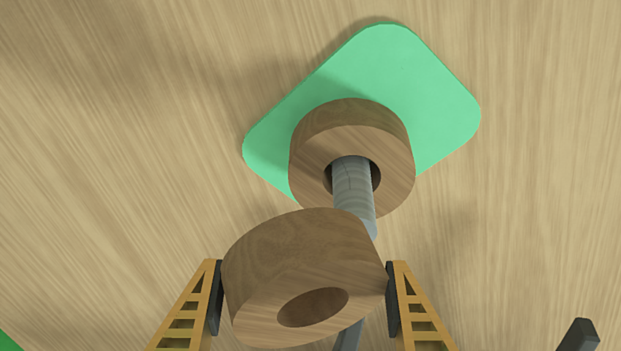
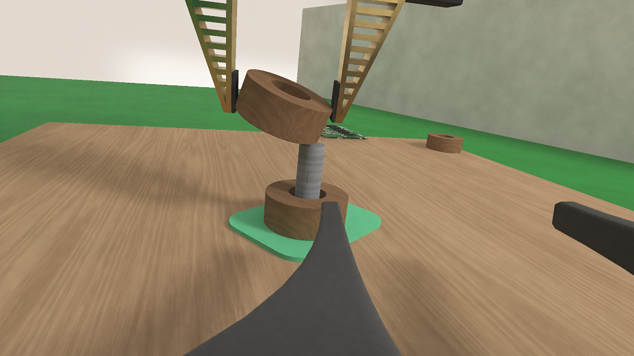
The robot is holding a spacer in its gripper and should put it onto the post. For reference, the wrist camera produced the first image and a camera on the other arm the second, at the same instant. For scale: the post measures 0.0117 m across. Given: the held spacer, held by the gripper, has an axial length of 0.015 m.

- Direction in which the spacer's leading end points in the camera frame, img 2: [-0.42, 0.82, 0.39]
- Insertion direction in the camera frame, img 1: [0.01, -0.64, 0.77]
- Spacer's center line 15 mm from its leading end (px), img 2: (291, 90)
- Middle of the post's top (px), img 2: (312, 144)
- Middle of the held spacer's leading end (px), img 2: (278, 121)
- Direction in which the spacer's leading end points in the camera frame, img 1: [-0.30, -0.72, 0.62]
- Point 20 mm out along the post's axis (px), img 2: (316, 99)
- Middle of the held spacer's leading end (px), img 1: (295, 256)
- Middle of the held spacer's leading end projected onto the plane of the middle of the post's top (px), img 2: (276, 140)
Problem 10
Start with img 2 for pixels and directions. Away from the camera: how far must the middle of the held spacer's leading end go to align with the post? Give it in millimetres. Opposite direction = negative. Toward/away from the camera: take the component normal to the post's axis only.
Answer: 0
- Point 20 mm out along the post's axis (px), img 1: (360, 293)
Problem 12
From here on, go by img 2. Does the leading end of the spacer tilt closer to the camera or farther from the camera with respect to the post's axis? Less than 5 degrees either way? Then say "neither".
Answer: Farther
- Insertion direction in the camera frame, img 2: [-0.10, 0.95, 0.30]
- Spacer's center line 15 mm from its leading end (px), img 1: (313, 307)
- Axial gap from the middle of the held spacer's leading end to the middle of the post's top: 9 mm
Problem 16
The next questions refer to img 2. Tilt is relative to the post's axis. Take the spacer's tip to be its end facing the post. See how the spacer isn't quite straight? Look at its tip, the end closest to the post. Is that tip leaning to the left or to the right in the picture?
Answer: Left
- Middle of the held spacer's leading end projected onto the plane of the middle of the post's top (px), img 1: (296, 232)
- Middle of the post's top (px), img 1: (355, 233)
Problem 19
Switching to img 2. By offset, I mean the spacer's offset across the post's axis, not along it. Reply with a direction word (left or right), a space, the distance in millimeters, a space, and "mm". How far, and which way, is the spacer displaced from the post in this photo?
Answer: left 16 mm
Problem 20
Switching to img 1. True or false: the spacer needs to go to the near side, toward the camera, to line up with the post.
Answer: False
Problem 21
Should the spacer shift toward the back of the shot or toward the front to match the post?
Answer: Toward the back
